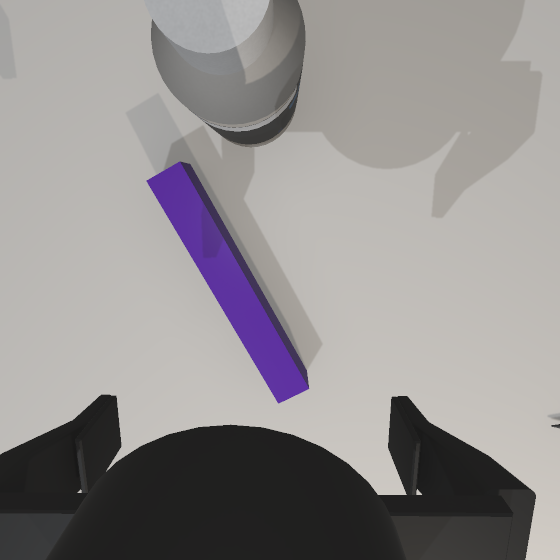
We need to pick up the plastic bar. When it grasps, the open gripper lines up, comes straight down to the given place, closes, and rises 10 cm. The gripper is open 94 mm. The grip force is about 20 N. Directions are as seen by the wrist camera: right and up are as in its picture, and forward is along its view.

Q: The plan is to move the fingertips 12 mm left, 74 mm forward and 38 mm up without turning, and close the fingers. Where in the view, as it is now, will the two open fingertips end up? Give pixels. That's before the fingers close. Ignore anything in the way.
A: (151, 301) and (328, 302)

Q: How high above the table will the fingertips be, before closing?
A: 10 mm

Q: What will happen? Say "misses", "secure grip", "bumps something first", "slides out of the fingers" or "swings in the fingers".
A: secure grip
